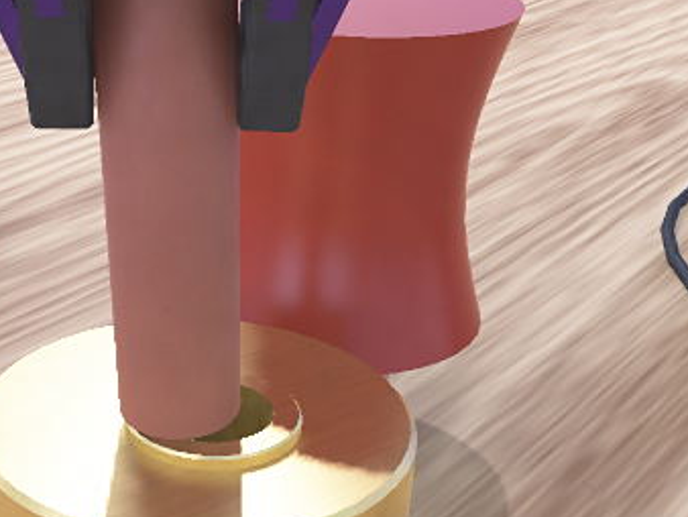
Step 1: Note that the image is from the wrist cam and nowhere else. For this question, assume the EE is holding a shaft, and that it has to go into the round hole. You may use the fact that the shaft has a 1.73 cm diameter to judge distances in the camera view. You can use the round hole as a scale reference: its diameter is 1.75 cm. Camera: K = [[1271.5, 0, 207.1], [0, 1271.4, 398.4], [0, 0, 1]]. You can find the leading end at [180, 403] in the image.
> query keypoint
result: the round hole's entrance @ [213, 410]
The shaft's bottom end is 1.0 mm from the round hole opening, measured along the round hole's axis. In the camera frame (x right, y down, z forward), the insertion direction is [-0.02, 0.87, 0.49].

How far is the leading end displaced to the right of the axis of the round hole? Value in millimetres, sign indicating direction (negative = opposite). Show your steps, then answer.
Leading end at [180, 403], round hole at [213, 410]
Gap along the axis ≈ 1.0 mm
Pushed straight in, it lands at [179, 409]
Its miss has a component of 33.2 px to the left
Scale that way ≈ 7.02 px/mm
Offset = 33.2 / 7.02 = 4.7 mm
Final answer: -4.7
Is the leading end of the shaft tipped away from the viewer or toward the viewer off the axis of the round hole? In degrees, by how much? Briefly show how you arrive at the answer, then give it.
If it were straight, the shaft would be seen about 60° from end-on
It's seen about 55° from end-on
Its top leans 60 - 55 = 5° toward the viewer, so its leading end points away from the viewer
Final answer: 5° away
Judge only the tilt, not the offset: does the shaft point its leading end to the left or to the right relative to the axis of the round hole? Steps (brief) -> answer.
Leading end at [180, 403]
50 mm back along its center line: [166, 60]
If it were straight, that would be at [184, 49]
The difference has a component of 17.3 px to the left
At about 8.24 px/mm, that's 17.3 / 8.24 = 2.1 mm
Its top leans asin(2.1 / 50) = 2° that way, so its leading end points to the right
Final answer: right
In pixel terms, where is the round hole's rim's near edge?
[213, 442]
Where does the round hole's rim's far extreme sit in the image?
[213, 381]
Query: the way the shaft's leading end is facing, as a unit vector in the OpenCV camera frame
[0.02, 0.82, 0.57]
